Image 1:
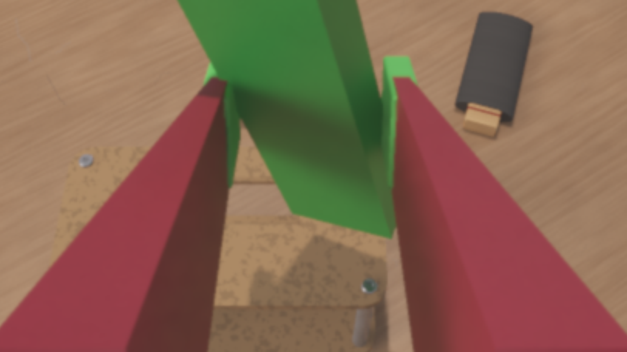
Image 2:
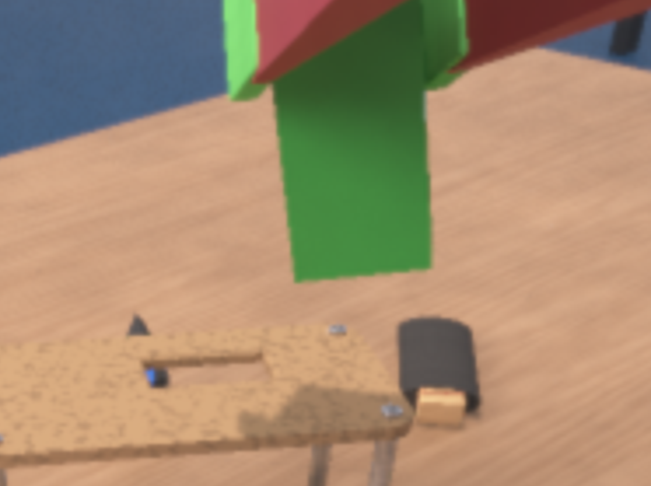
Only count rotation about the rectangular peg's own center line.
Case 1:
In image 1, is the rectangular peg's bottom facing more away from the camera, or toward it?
Away

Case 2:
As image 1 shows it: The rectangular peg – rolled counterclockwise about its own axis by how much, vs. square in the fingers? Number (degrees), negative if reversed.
-20

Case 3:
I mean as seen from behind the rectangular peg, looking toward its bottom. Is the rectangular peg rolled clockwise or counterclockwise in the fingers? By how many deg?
20 deg clockwise
